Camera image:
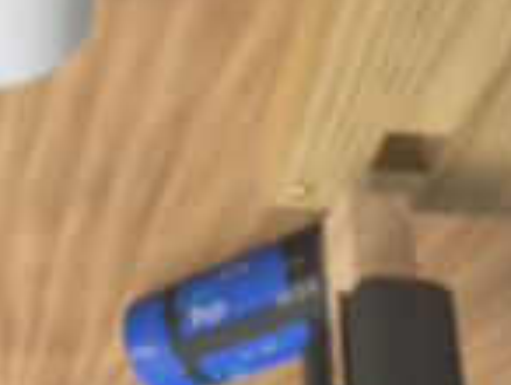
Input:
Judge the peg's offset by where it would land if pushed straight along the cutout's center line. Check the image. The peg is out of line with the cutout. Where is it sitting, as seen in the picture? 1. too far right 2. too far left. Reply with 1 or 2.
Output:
2

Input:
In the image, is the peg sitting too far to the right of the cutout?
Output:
No

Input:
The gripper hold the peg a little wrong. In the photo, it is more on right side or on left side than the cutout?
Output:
Left side
